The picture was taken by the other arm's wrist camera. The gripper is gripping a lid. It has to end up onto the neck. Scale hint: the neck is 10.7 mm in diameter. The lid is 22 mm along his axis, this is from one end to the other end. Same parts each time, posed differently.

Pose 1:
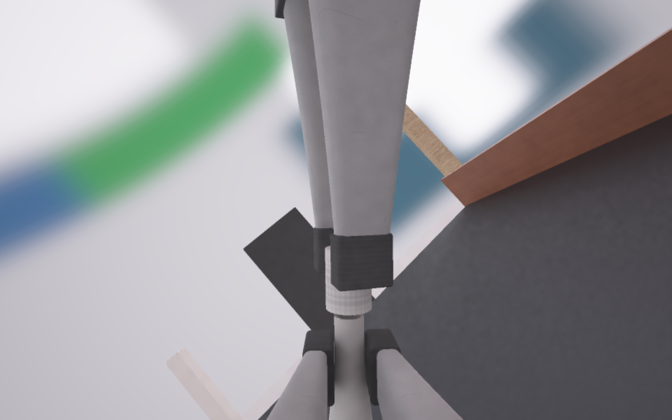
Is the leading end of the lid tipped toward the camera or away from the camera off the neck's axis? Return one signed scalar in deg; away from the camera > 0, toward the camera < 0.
0
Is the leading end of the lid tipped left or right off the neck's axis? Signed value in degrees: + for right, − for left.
0
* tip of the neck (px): [349, 314]
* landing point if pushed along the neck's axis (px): [349, 314]

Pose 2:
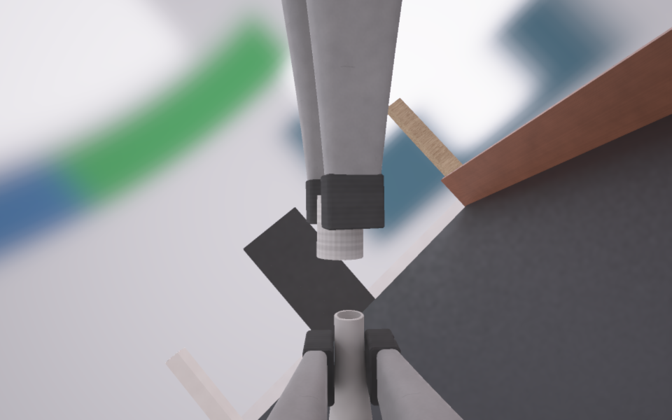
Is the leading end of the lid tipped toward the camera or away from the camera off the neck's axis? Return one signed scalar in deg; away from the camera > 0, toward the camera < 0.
-2
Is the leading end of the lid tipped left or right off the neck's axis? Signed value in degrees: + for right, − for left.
-1
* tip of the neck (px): [349, 314]
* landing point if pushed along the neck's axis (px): [340, 316]

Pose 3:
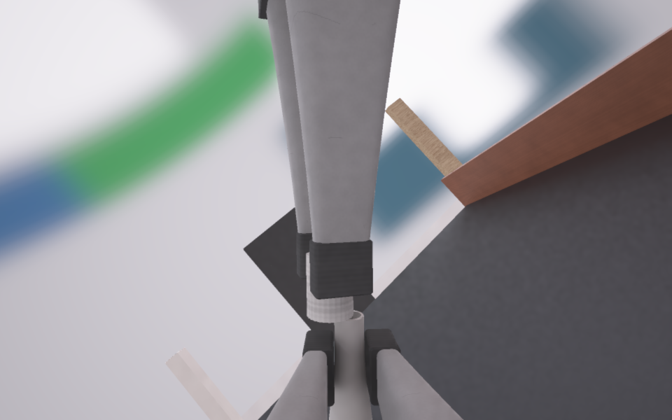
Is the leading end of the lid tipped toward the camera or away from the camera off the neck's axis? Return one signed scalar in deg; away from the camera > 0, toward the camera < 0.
0
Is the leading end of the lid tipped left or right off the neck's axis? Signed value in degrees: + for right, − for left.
0
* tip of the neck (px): [349, 314]
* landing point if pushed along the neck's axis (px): [330, 316]

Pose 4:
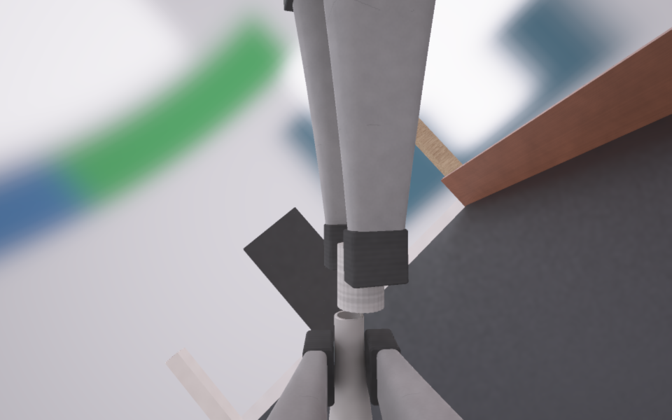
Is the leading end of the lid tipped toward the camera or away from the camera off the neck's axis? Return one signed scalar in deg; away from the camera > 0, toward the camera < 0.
-1
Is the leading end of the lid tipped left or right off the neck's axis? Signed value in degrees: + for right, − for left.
-1
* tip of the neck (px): [349, 314]
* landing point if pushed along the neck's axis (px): [360, 317]

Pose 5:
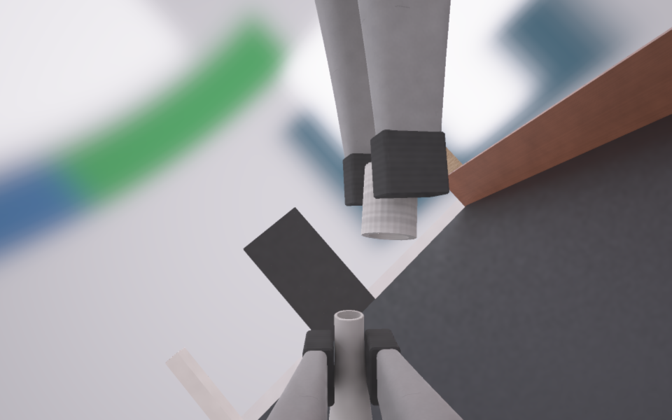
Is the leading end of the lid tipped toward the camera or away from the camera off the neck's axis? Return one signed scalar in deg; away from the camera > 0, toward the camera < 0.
-14
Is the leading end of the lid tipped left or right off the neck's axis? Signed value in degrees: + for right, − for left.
-4
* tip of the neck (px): [349, 314]
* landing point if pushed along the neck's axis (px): [389, 336]

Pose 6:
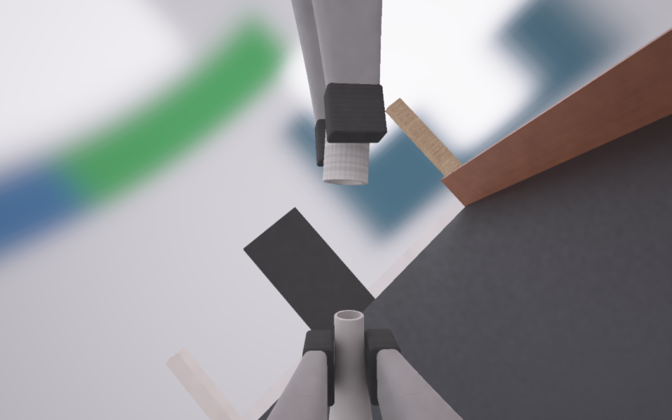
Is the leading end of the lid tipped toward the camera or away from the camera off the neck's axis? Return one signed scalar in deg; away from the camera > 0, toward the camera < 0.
-4
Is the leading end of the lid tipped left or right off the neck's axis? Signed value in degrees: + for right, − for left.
-4
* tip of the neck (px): [349, 314]
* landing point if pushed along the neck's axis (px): [347, 312]

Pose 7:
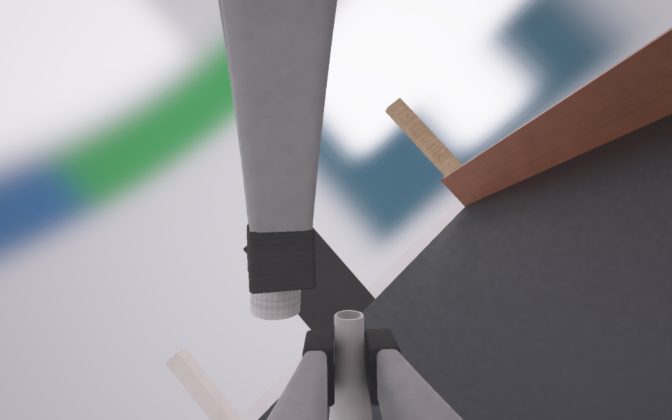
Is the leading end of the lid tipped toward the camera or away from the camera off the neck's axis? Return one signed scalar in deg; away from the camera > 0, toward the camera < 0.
4
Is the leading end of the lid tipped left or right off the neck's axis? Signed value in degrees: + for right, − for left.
-3
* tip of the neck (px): [349, 314]
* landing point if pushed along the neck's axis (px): [275, 325]

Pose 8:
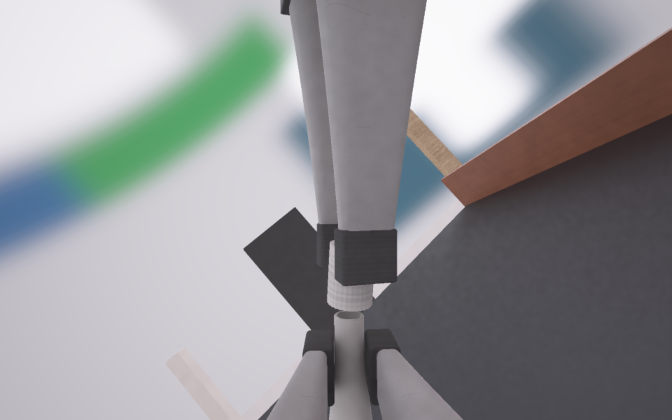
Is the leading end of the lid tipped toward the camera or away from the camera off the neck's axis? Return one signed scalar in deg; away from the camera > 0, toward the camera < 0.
5
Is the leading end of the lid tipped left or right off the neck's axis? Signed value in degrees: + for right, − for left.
-4
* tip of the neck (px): [349, 314]
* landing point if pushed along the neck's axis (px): [349, 313]
